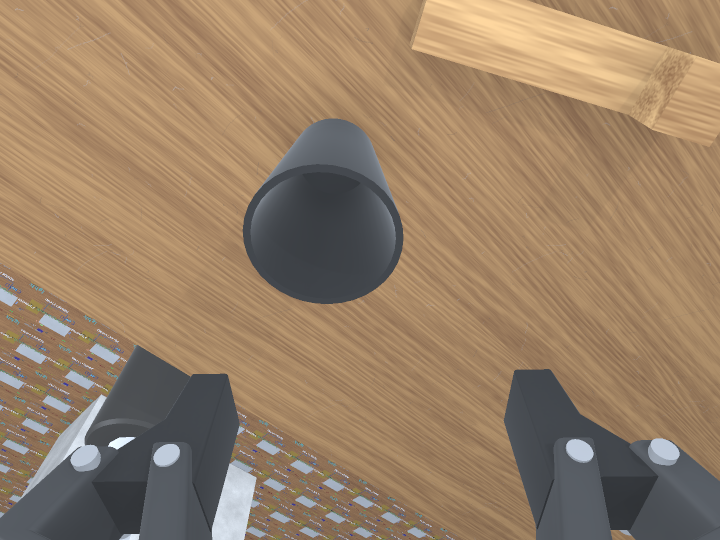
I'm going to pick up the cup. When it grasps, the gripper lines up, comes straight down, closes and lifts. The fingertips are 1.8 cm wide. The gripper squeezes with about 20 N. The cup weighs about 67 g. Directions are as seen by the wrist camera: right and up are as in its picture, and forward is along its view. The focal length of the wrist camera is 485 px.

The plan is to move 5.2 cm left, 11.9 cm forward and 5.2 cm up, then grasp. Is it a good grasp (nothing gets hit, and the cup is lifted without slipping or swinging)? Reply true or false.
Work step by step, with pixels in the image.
Open fingertips: (190, 224) and (323, 222)
Their height above the table: 8.9 cm
Way in: clear.
The fingers overlap it by 1.4 cm from their tips.
Width at the pads: 0.6 cm
Once gripped, the pads press on it about 5° from head-on.
Weight: about 67 g
Center of mass: (329, 191), 3.3 cm horizontally from the middle of where it's gripped
The pads can hold that.
Answer: true
